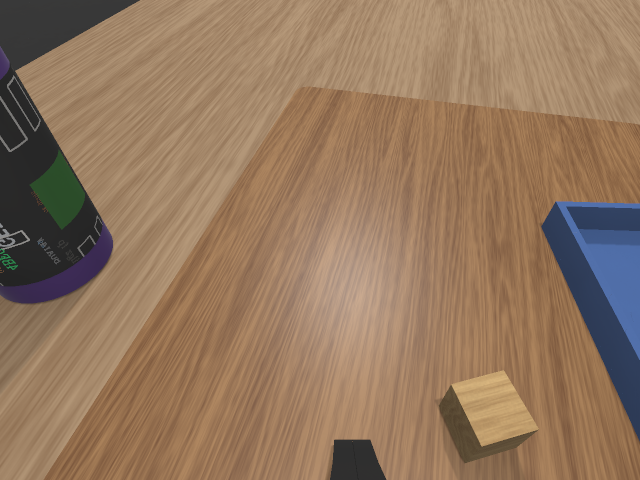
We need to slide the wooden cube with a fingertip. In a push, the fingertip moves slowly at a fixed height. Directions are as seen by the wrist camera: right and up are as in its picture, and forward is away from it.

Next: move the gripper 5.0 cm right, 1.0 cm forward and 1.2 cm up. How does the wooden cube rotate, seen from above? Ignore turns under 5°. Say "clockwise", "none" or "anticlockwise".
clockwise

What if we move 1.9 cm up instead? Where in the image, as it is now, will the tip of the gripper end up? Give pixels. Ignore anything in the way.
(352, 395)

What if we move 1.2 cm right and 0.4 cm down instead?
(383, 458)

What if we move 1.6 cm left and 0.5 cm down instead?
(308, 460)

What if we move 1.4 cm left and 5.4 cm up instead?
(314, 300)

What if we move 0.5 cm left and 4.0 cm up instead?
(337, 339)

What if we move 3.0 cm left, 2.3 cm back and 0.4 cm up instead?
(261, 472)
